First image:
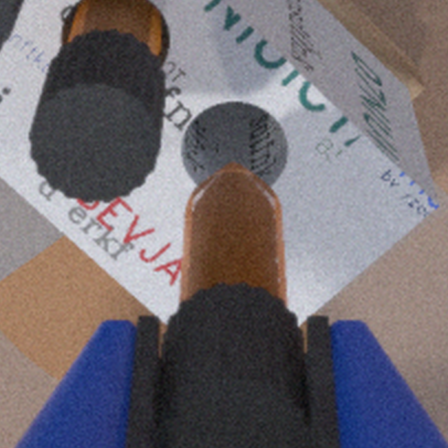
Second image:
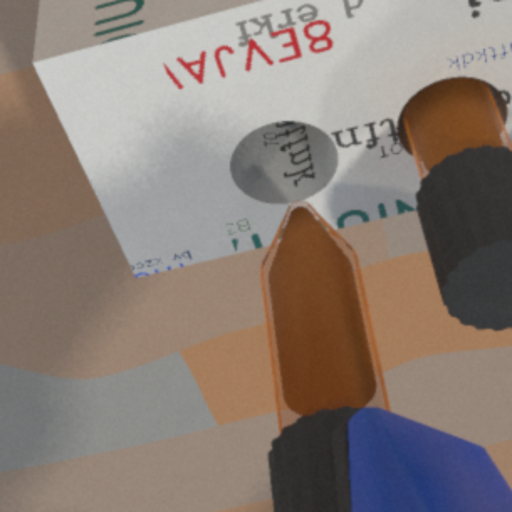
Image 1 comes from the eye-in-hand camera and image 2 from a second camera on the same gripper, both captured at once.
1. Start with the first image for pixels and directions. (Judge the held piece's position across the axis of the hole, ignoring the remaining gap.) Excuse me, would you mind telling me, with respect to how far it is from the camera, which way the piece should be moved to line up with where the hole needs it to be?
Farther from the camera
